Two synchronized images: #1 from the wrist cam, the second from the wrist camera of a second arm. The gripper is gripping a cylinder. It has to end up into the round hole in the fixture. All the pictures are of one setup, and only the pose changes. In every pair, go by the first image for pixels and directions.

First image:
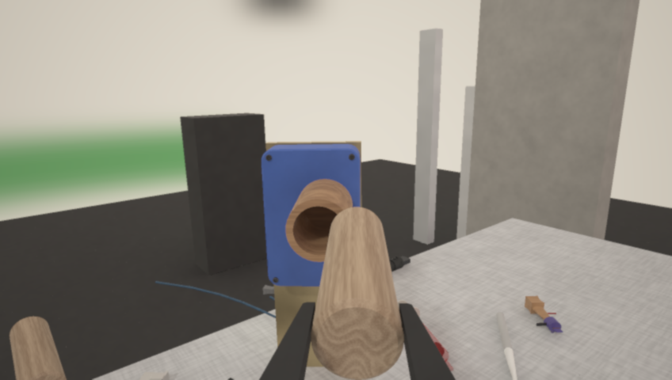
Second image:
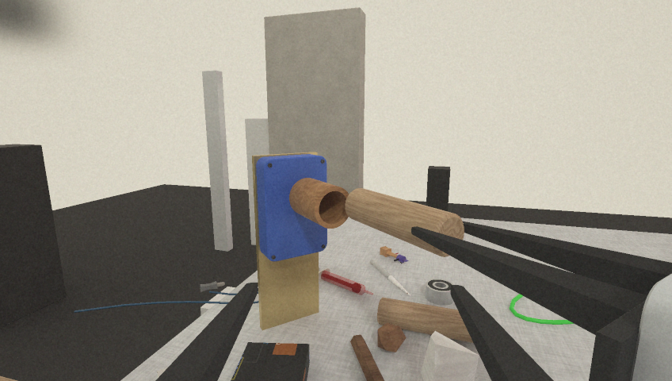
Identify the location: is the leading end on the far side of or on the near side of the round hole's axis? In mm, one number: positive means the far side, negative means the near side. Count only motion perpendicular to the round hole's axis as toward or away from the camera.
-5
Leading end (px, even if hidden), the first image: (356, 231)
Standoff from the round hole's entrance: 5 mm

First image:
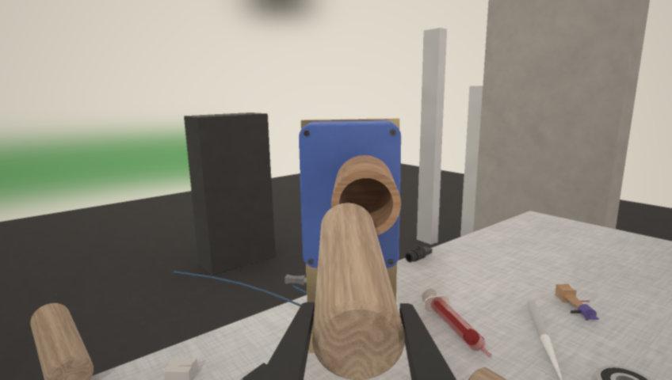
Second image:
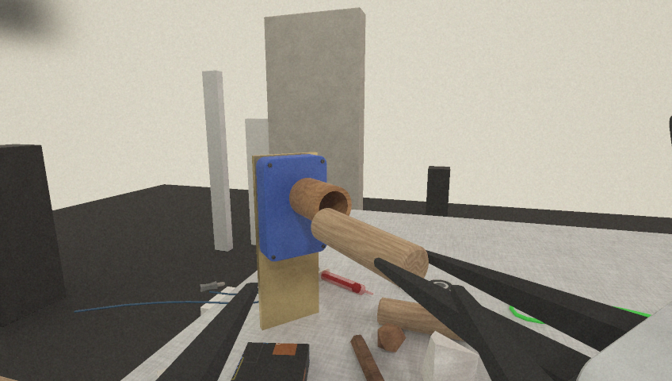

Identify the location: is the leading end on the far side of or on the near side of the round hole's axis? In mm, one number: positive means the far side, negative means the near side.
12
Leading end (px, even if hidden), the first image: (347, 227)
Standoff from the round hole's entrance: 1 mm
